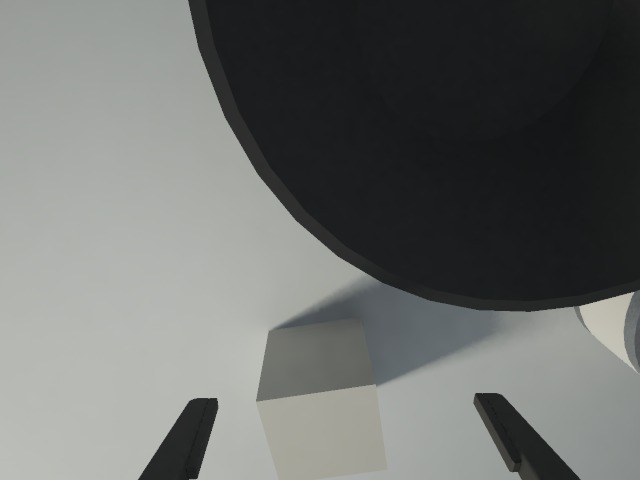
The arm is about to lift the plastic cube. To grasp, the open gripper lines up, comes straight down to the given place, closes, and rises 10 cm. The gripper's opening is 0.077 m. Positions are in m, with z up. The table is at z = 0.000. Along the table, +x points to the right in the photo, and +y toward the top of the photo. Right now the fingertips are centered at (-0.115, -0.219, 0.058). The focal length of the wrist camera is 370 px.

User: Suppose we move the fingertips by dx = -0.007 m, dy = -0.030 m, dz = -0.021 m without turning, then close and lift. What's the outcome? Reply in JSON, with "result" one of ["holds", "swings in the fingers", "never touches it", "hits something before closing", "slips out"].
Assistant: {"result": "holds"}

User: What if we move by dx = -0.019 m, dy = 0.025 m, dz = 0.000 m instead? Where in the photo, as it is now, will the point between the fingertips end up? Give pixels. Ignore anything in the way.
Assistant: (279, 331)

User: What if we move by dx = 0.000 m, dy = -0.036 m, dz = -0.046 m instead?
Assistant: (335, 384)
